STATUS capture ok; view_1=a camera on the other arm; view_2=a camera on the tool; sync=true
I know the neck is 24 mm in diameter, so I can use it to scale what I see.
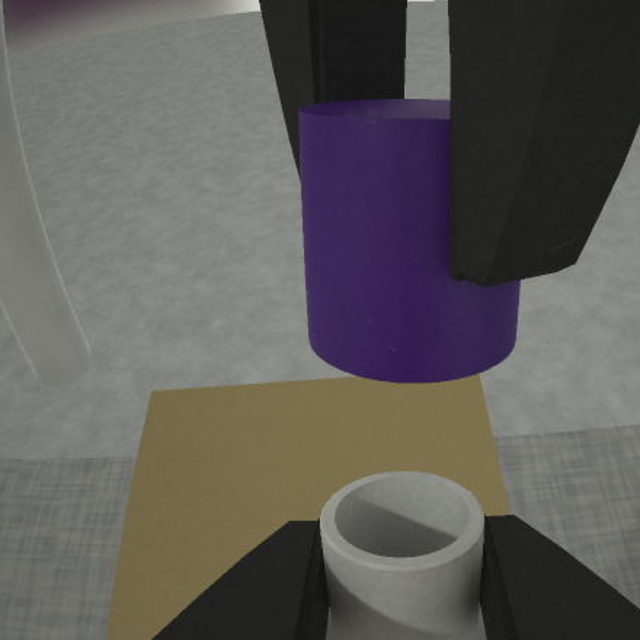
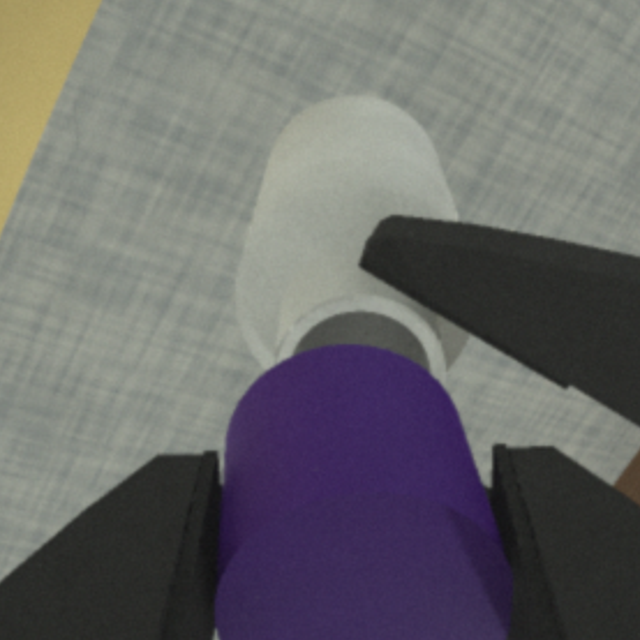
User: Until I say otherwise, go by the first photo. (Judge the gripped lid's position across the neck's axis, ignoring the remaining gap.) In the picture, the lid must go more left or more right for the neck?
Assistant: More left
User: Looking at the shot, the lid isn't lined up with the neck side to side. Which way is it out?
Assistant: Right
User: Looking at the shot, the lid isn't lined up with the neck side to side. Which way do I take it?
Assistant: Left
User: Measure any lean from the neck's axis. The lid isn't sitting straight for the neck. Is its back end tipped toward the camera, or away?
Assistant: Toward
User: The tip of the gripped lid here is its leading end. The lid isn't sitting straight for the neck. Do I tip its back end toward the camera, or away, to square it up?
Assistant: Away
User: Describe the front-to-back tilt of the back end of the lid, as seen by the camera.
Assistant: Leaning toward the camera
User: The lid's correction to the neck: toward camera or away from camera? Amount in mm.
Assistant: Toward camera, 4 mm.
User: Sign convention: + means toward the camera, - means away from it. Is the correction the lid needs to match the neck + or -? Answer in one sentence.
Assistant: The correction is +.
